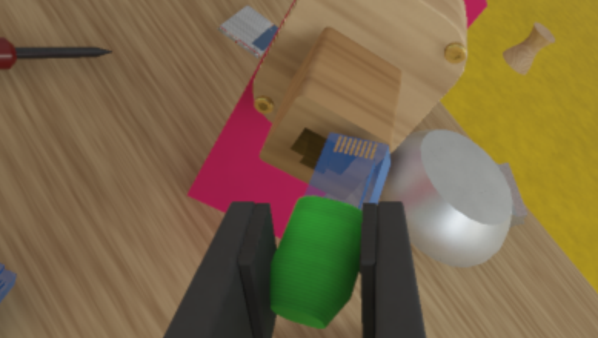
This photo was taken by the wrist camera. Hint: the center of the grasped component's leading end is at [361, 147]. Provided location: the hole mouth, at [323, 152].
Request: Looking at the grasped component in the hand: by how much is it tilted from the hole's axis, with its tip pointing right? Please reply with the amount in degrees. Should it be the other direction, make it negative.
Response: +6
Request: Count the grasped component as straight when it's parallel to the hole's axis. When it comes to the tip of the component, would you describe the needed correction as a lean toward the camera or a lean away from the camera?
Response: Away
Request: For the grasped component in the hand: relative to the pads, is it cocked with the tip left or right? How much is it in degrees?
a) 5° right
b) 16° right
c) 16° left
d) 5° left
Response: b
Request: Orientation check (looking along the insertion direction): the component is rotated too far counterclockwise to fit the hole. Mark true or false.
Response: True
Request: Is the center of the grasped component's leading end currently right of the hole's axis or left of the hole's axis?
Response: Right
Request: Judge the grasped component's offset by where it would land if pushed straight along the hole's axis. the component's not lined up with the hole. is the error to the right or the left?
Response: to the right
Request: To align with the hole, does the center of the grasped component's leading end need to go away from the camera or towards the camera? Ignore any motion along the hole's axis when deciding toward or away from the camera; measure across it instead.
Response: Away
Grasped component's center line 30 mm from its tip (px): [306, 294]
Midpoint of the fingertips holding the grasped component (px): [320, 246]
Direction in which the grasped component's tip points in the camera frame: [0.28, -0.82, 0.49]
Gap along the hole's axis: 4 mm
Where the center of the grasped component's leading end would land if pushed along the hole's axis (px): [363, 135]
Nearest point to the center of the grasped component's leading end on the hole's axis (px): [320, 164]
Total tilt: 19°
